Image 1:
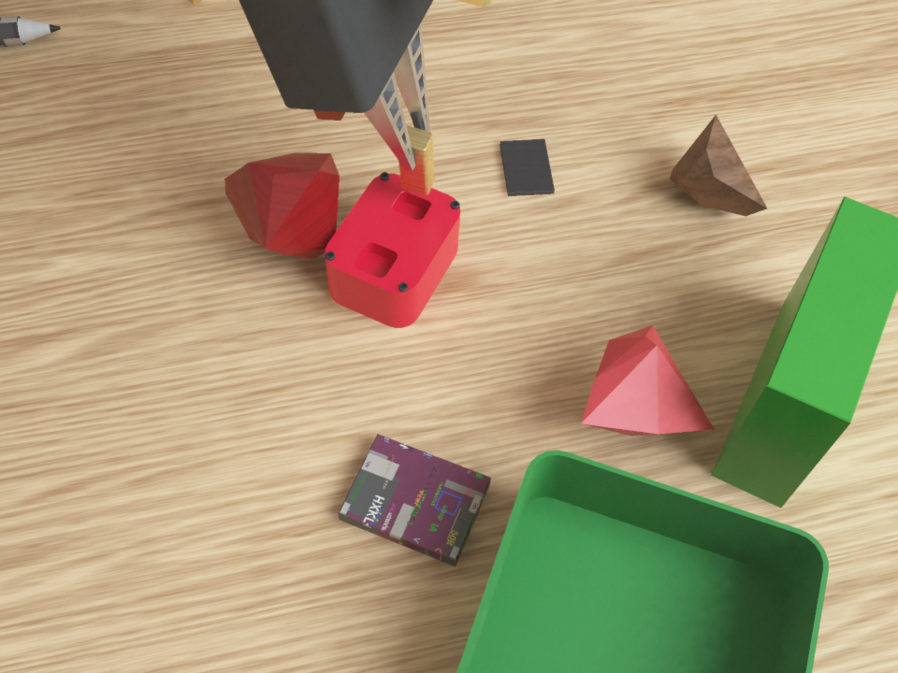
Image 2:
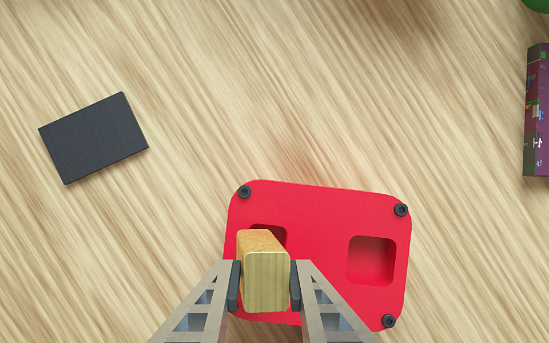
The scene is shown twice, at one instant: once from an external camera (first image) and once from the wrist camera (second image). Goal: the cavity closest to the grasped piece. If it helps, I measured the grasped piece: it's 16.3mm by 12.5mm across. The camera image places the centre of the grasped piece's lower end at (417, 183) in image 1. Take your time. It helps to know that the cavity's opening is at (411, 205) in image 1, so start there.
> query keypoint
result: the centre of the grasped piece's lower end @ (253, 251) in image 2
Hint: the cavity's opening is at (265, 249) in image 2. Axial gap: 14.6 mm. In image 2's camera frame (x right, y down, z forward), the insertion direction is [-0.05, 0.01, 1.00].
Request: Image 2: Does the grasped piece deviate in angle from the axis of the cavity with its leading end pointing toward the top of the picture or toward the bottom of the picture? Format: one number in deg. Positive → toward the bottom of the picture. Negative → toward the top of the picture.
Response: -1
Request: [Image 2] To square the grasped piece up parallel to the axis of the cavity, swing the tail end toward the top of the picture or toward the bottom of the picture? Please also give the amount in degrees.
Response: 1 degree up
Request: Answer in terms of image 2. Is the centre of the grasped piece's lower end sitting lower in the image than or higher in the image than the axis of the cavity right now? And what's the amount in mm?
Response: 2 mm higher
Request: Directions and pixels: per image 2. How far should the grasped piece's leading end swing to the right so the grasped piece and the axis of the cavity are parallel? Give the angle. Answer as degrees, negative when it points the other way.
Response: 5
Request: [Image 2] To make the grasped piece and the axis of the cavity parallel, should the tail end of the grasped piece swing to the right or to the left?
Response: Left
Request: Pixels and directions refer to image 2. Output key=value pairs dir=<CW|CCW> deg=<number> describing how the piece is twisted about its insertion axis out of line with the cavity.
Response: dir=CCW deg=6
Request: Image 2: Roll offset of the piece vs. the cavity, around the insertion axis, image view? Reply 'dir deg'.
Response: ccw 6
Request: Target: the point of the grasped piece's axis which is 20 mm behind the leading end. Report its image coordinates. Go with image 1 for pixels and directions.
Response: (416, 161)
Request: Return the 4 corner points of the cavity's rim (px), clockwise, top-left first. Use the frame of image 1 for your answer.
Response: (402, 190), (432, 202), (420, 220), (390, 208)
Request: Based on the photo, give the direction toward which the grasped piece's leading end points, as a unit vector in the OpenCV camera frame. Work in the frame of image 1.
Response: [0.02, 0.45, 0.89]
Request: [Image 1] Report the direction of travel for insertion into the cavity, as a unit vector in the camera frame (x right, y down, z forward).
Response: [-0.03, 0.52, 0.85]
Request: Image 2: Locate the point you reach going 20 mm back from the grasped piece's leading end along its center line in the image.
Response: (259, 264)
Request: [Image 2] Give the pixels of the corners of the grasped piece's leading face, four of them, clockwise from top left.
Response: (236, 229), (271, 228), (270, 273), (236, 274)
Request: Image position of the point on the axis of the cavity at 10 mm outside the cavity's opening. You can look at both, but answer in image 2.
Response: (266, 254)
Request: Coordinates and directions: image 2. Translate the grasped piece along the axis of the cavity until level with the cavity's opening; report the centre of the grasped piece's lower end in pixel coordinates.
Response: (253, 245)
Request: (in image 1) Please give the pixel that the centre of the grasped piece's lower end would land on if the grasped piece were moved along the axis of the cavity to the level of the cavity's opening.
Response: (417, 200)
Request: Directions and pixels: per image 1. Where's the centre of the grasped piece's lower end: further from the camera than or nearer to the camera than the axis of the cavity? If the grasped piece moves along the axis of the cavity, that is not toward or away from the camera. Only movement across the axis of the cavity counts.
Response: Further
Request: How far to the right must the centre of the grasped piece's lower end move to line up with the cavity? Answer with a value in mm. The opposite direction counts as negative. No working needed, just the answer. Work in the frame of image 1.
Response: -3
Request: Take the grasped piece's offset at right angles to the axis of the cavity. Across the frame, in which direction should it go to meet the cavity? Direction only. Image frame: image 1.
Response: left
